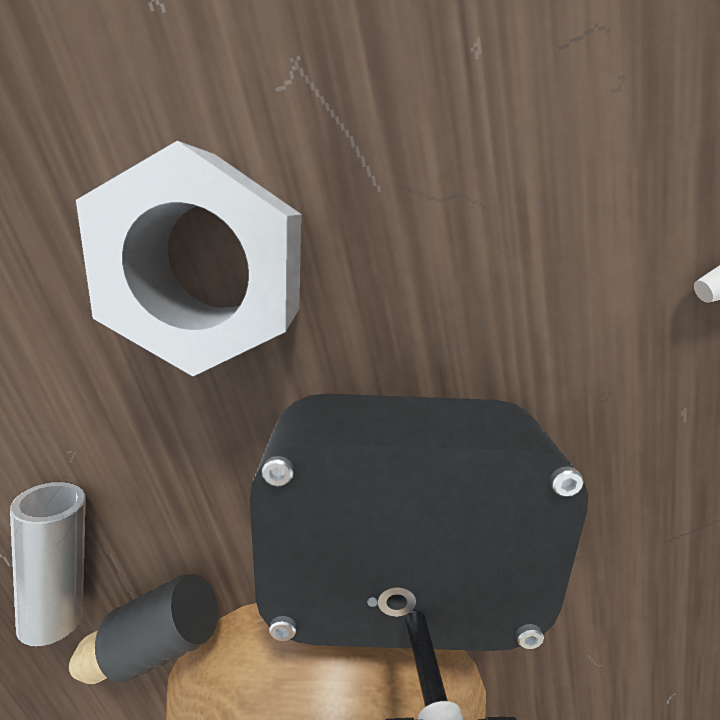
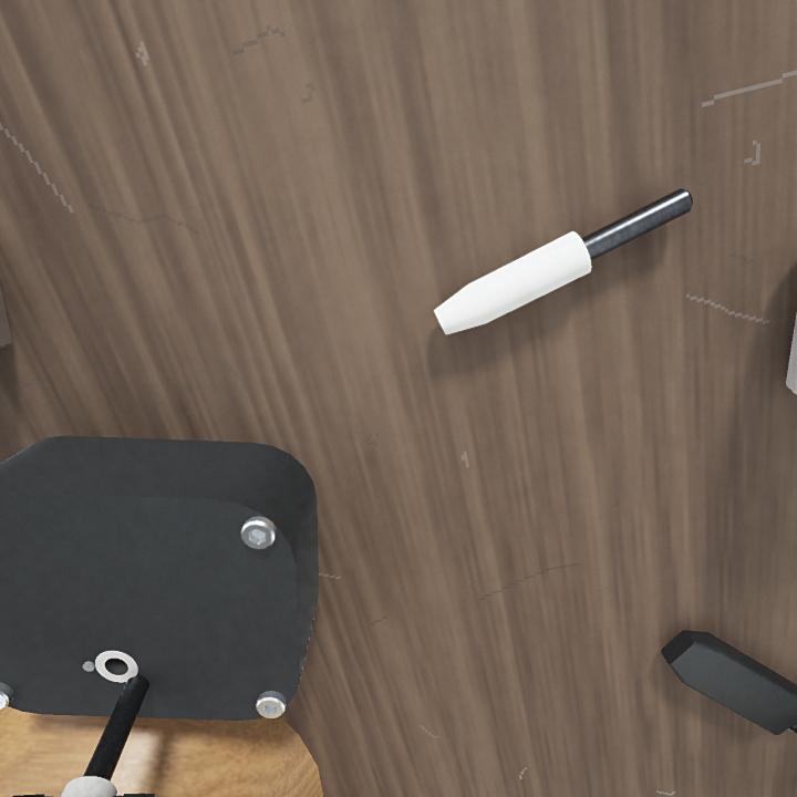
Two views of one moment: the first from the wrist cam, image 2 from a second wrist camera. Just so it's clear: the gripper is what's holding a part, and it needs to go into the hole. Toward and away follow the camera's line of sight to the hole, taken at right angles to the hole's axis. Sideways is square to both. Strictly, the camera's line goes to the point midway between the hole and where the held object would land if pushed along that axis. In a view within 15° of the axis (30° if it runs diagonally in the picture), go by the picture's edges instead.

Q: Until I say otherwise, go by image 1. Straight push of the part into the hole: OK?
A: Not yet. Tilt the part's back end 6.3 degrees left and 2.6 degrees toward the camera, pivoting on its tip. Move the part 3 mm left and 4 mm toward the camera. Then guide it straight in.
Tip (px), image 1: (414, 615)
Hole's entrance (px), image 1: (396, 602)
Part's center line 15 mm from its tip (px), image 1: (434, 695)
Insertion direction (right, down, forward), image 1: [0.01, -0.34, 0.94]
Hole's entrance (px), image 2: (116, 666)
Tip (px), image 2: (139, 681)
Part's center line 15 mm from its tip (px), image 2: (100, 770)
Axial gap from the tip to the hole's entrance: 0 mm
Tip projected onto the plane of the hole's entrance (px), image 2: (139, 679)
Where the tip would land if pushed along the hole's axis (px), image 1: (414, 614)
